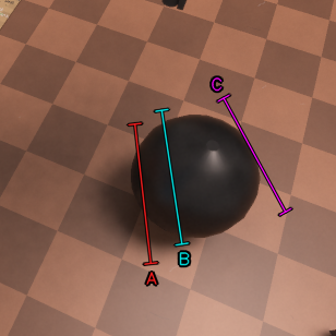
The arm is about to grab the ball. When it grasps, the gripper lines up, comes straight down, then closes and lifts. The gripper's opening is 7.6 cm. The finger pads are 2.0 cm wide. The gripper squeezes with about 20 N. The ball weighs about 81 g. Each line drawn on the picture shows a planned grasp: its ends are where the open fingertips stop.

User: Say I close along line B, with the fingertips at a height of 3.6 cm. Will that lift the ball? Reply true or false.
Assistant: true
